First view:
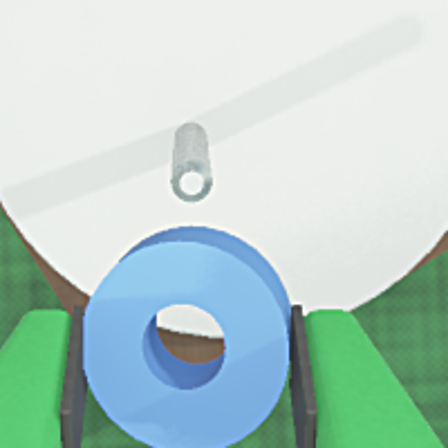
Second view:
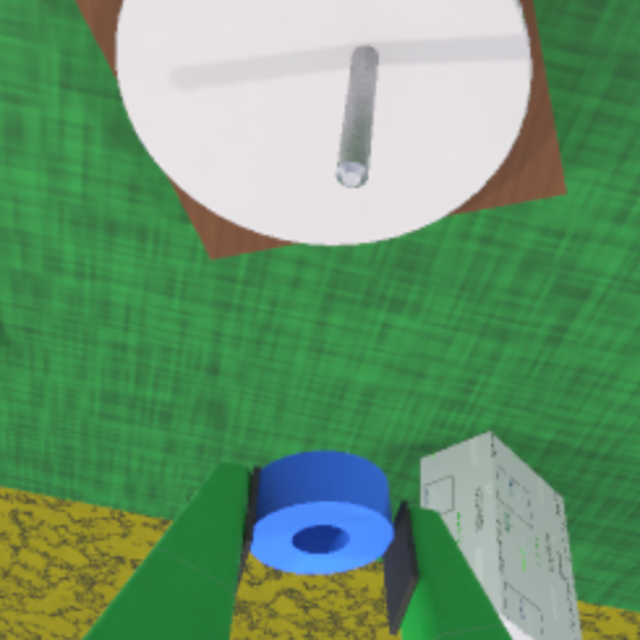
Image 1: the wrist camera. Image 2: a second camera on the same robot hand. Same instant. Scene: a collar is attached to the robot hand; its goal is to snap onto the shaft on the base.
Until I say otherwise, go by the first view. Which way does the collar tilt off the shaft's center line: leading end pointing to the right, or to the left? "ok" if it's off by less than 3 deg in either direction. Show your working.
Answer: Leading end at (195, 324)
10 mm back along its center line: (182, 349)
If it were straight, that would be at (195, 350)
The difference has a component of 13.6 px to the left
At about 9.16 px/mm, that's 13.6 / 9.16 = 1.5 mm
Its tail end leans asin(1.5 / 10) = 9° that way, so its leading end points to the right
Answer: right
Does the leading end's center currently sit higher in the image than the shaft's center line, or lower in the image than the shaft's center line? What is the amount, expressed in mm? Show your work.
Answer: Leading end at (195, 324), shaft at (191, 183)
Gap along the axis ≈ 88.0 mm
Pushed straight on, it lands at (191, 190)
Its miss has a component of 7.0 px toward the bottom of the picture
Scale that way ≈ 5.3 px/mm
Offset = 7.0 / 5.3 = 1.3 mm
Answer: 1.3 mm lower
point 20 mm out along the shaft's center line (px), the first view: (192, 203)
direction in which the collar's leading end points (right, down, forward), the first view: [0.15, 0.02, 0.99]
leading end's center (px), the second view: (318, 488)
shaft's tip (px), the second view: (351, 179)
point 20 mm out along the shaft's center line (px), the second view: (345, 232)
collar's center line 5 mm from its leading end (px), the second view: (319, 516)
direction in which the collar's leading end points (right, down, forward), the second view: [-0.04, -0.68, 0.73]
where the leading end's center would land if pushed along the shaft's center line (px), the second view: (352, 175)
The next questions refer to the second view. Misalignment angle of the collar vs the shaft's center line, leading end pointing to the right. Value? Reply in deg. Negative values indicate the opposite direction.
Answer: -8
